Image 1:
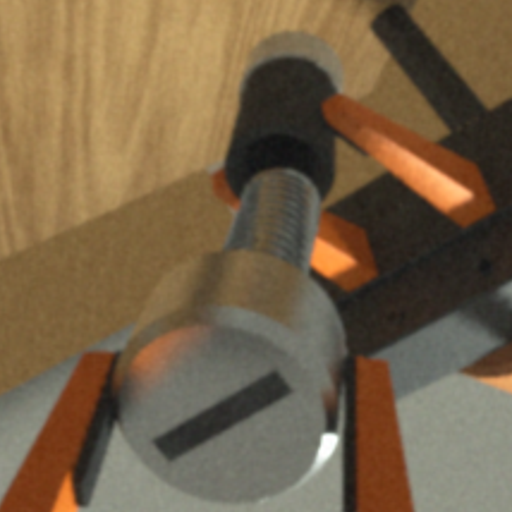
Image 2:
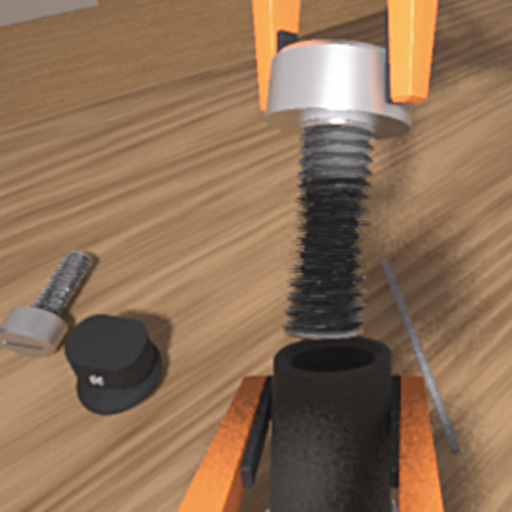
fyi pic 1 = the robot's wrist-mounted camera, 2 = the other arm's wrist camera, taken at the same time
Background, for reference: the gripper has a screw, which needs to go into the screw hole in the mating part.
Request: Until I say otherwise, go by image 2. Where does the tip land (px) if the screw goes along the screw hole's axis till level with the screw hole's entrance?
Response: (322, 359)
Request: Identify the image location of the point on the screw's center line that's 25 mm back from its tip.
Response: (331, 225)
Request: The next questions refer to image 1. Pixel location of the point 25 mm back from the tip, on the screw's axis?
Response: (265, 261)
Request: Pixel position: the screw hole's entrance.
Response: (279, 171)
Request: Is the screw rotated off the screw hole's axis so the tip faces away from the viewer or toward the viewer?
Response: Away
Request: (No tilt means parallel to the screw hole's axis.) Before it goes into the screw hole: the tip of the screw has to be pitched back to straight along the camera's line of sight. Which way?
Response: Toward the lens
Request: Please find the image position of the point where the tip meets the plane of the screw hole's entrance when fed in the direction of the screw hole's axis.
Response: (284, 187)
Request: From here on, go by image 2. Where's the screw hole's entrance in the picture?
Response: (333, 352)
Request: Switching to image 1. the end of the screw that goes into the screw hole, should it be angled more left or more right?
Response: left
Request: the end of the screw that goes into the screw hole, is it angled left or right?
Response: right
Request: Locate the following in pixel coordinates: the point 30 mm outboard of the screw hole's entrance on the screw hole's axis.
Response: (267, 254)
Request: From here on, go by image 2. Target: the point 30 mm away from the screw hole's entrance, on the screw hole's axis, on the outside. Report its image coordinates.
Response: (335, 228)
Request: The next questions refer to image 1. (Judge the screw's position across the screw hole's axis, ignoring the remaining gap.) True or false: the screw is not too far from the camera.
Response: False
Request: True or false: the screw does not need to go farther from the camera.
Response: True
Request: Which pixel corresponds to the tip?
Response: (282, 202)
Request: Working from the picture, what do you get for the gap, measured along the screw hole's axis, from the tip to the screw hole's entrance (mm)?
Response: 6.0 mm
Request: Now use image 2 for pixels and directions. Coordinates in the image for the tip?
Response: (323, 333)
